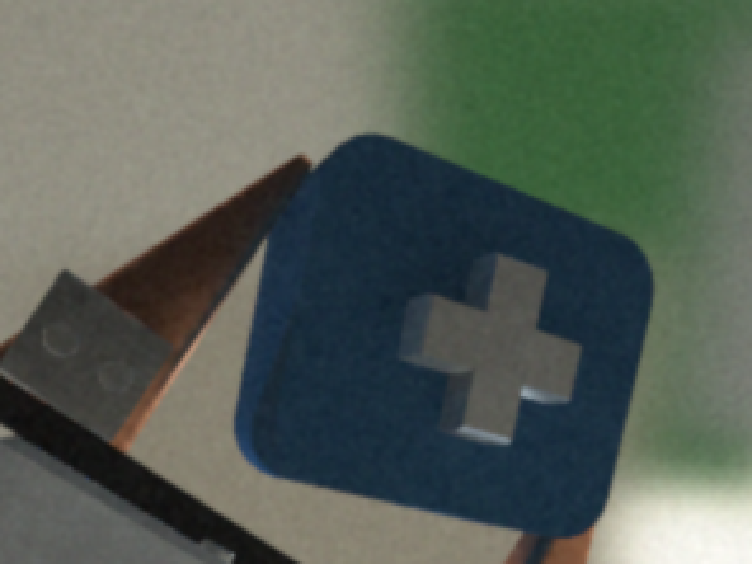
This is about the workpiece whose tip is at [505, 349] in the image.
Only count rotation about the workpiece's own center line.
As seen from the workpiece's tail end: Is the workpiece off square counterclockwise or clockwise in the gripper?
Clockwise
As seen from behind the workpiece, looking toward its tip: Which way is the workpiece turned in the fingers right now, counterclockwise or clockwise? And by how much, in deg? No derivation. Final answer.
Clockwise, 21 degrees
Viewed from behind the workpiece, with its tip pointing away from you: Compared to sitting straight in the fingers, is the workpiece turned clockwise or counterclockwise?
Clockwise
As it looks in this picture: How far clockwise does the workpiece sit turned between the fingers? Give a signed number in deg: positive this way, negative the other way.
-21
